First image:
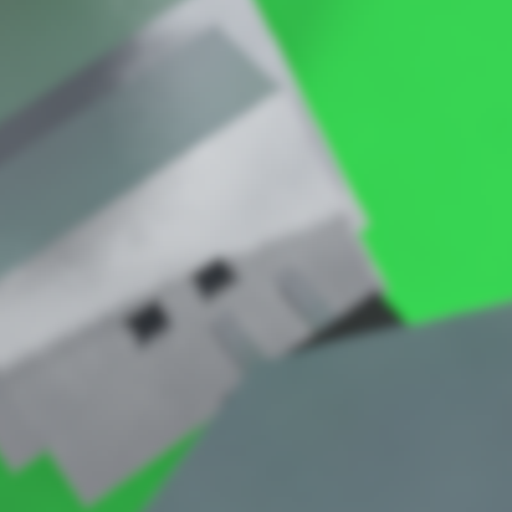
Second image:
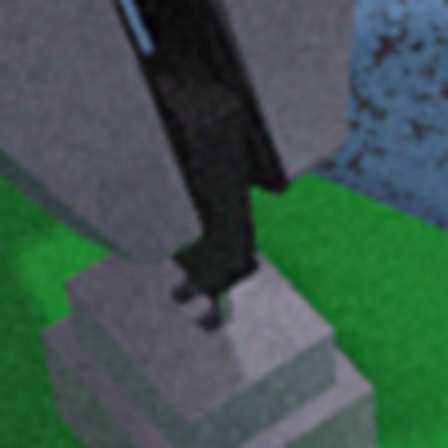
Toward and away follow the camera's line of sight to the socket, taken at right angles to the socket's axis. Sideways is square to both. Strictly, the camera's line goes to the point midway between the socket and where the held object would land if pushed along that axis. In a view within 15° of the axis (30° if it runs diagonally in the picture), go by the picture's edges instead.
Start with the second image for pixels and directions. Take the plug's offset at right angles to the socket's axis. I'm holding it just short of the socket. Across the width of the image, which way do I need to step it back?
To the left.

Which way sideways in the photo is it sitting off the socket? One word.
right

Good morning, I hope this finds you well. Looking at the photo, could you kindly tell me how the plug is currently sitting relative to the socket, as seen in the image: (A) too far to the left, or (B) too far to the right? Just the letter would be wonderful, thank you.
B

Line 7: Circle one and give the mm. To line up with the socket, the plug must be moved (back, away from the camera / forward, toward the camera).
Back, away from the camera, 2.2 mm
